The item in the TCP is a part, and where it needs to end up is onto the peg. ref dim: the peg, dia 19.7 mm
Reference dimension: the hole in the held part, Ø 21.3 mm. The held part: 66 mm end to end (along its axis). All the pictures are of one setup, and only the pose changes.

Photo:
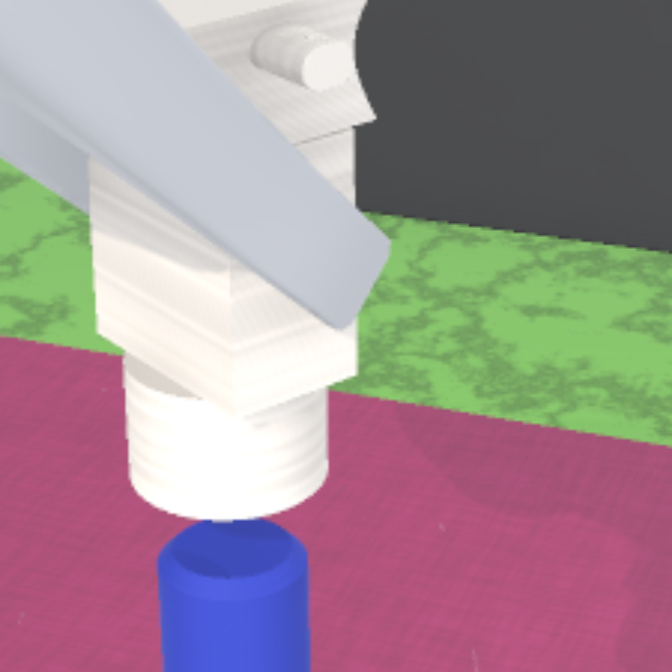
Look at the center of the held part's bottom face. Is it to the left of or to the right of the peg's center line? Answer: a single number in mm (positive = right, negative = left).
0.0

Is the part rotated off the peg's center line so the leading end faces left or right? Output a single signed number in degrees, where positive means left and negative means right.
0.0

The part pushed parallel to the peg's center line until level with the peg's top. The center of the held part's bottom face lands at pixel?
(232, 546)

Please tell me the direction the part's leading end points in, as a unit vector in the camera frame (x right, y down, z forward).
[0.02, 0.92, 0.40]

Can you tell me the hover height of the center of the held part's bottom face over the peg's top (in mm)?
11.1

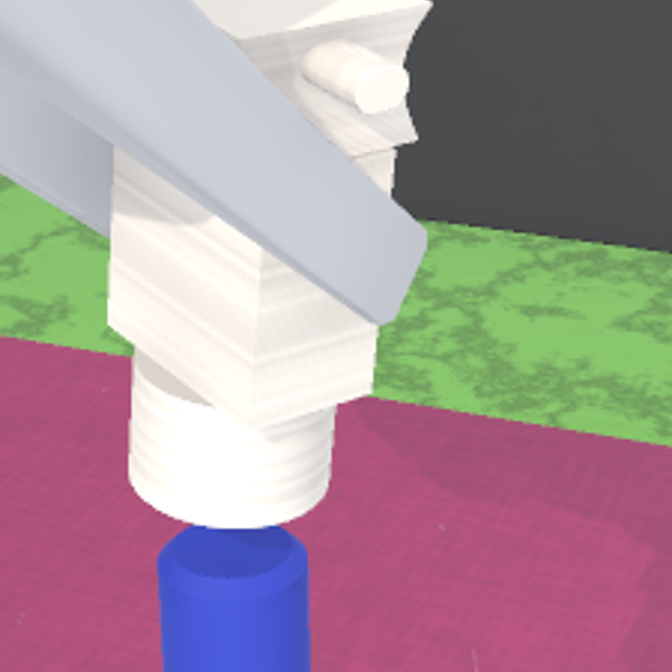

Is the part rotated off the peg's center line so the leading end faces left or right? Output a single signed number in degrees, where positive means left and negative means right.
+5.3

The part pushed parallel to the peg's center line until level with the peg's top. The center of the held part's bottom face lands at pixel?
(232, 562)

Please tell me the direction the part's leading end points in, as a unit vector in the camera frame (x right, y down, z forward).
[-0.07, 0.90, 0.43]

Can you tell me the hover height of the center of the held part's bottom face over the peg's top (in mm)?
12.8

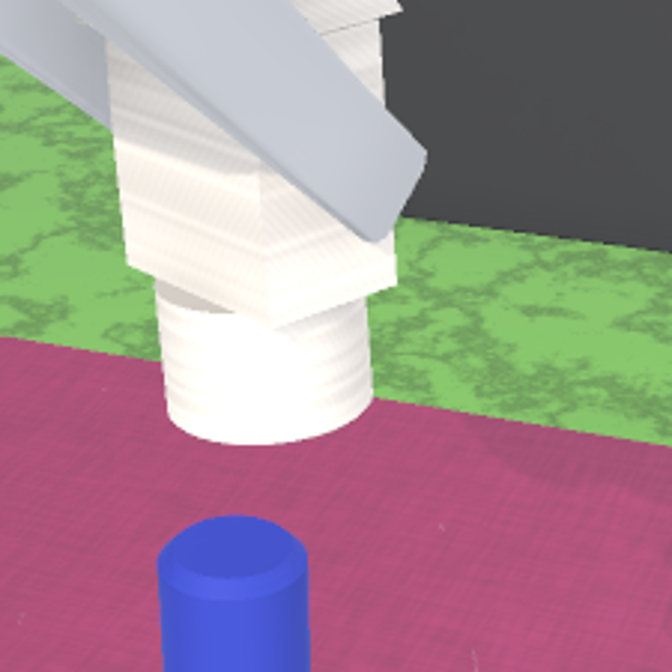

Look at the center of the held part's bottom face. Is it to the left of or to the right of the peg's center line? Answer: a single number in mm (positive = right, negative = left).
+5.5

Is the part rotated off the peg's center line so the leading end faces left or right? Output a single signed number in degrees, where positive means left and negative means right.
-3.1

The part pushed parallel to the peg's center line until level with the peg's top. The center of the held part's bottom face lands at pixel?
(275, 570)

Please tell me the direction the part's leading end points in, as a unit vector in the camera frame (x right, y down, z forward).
[0.08, 0.93, 0.35]

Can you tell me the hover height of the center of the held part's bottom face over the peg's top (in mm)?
24.3

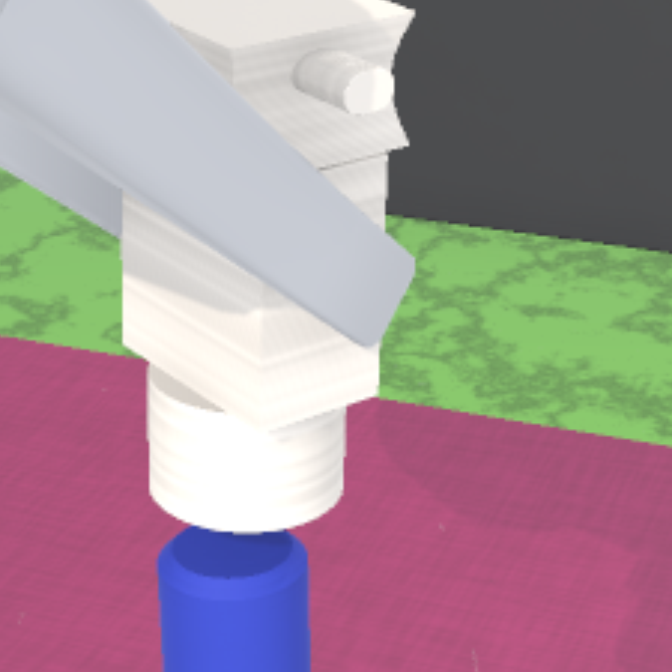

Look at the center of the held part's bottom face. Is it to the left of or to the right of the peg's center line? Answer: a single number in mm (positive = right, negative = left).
+2.1

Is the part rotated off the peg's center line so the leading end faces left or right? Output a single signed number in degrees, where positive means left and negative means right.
+2.5

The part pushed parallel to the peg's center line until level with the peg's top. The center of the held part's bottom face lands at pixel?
(247, 530)

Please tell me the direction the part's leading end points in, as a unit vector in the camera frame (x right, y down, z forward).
[-0.02, 0.92, 0.39]

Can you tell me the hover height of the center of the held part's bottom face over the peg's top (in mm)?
6.9

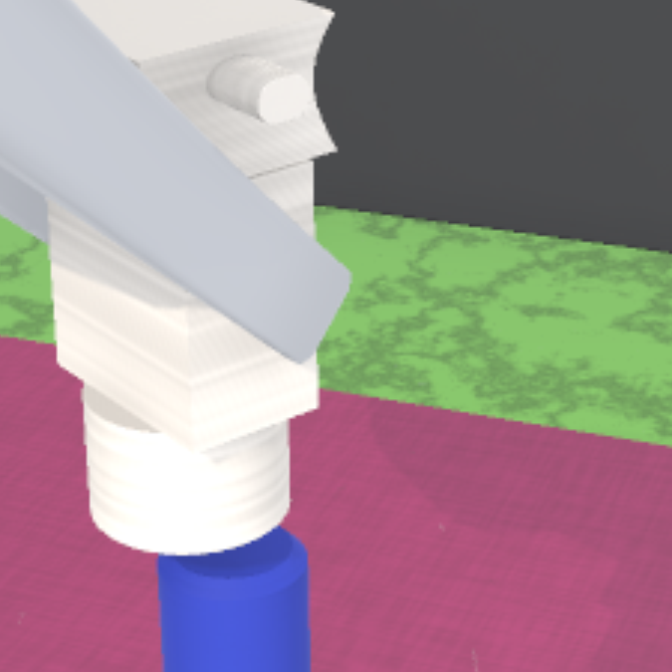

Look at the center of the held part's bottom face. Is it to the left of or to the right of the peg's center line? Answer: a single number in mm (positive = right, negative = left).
-5.1

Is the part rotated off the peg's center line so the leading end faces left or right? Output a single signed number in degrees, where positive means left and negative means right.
0.0

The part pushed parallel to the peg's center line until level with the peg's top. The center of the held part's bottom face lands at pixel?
(193, 564)

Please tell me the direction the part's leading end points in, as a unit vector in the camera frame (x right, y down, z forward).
[0.02, 0.92, 0.40]

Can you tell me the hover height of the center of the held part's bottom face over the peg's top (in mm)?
8.9
